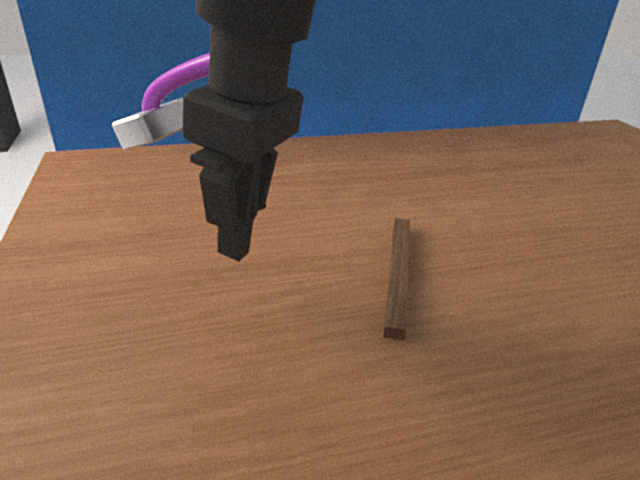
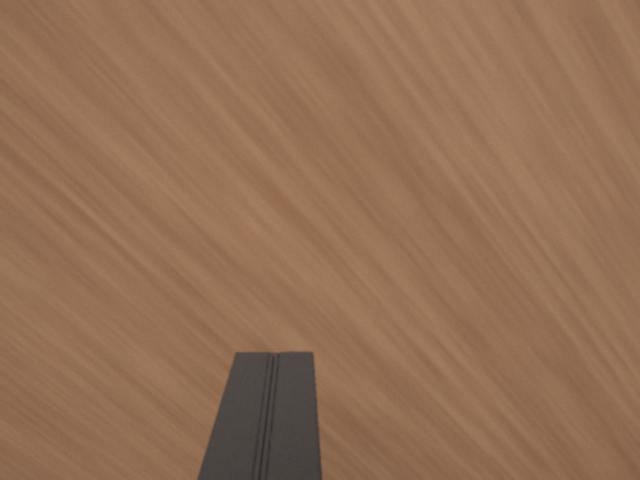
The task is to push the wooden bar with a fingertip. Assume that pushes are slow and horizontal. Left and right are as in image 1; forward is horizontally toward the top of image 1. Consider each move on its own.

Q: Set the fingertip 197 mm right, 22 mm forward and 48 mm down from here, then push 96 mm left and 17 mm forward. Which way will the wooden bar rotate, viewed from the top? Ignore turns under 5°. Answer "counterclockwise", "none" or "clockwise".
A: clockwise

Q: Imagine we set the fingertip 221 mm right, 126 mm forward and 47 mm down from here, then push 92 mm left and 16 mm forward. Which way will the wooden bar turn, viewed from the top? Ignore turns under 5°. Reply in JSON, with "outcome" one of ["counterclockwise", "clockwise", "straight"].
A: {"outcome": "counterclockwise"}

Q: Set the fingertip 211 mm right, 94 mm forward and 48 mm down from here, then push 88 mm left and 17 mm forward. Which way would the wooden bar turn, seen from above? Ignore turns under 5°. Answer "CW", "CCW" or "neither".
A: CCW

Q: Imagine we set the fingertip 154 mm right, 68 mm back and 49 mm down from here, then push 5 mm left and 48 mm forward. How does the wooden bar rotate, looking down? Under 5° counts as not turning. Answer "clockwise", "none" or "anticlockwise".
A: none

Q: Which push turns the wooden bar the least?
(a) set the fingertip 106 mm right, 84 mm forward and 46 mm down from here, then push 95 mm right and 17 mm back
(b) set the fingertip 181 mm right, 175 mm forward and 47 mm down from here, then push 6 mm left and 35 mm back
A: (b)

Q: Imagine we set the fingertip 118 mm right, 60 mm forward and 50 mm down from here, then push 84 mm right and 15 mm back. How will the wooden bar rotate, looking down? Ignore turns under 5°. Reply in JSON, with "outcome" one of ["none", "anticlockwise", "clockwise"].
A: {"outcome": "clockwise"}
